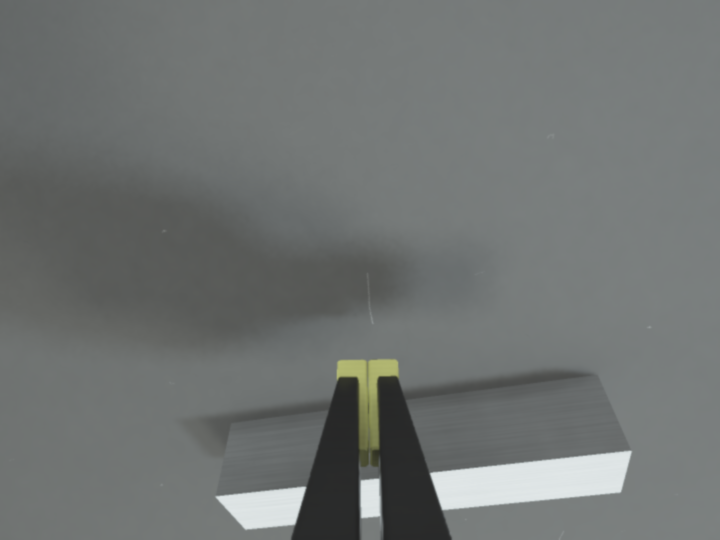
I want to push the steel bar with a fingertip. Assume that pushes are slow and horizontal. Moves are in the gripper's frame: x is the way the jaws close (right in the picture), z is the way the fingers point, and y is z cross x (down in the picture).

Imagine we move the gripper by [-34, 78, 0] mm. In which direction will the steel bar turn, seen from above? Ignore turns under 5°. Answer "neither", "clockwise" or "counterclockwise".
counterclockwise

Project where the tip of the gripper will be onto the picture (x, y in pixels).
[283, 492]

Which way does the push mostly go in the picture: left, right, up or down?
down

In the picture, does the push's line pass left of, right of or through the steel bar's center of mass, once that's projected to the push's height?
Left of it

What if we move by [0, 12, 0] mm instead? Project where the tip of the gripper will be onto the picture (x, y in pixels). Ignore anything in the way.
[368, 393]

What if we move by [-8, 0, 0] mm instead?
[341, 369]
